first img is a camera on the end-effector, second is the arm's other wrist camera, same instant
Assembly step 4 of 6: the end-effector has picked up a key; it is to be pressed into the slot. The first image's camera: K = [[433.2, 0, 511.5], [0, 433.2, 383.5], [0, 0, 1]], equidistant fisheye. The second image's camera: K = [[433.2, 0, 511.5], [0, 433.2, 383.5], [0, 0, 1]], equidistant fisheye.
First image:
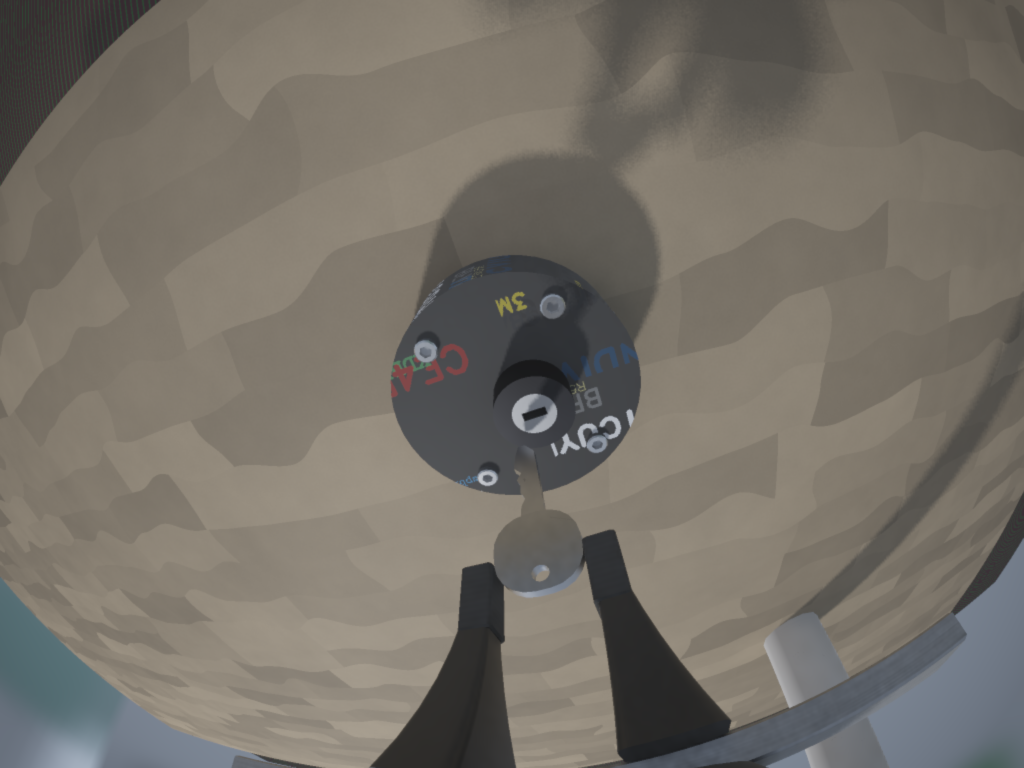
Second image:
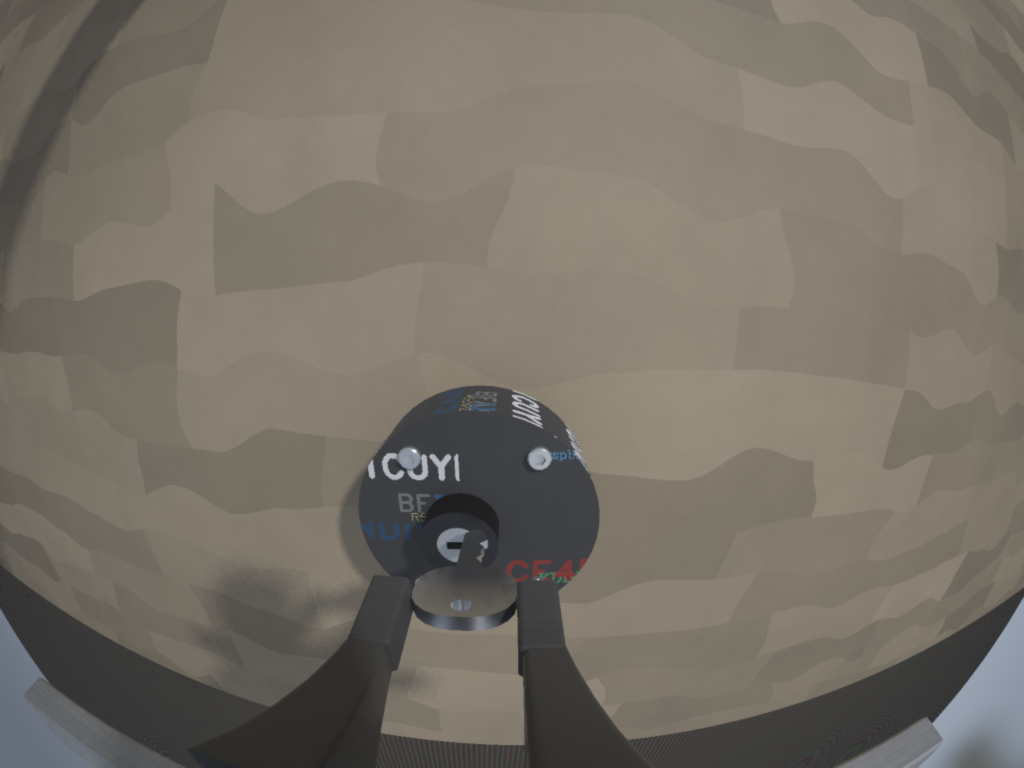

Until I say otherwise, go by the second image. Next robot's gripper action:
Tilt the key's rear end 2° right and 11° farther from the camera, pivoting on its leading end. Shift the key 4.8 mm left and 8.2 mm farther from the camera. Then slide it straight in.
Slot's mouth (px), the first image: (534, 413)
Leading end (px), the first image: (522, 448)
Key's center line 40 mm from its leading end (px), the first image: (542, 578)
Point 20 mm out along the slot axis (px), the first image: (540, 457)
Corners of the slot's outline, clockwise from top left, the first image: (521, 413), (545, 406), (547, 414), (524, 421)
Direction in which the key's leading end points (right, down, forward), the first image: [-0.09, -0.61, 0.79]
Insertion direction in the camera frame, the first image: [-0.02, -0.45, 0.89]
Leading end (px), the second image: (478, 533)
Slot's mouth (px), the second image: (458, 545)
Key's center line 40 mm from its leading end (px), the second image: (461, 613)
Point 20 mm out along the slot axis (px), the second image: (450, 591)
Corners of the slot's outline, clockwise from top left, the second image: (446, 541), (470, 542), (470, 549), (446, 549)
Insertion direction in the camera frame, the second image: [0.00, -0.25, 0.97]
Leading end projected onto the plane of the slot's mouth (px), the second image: (478, 525)
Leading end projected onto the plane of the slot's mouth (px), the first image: (521, 441)
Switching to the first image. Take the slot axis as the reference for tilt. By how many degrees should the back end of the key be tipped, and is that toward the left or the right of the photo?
3°, toward the left.
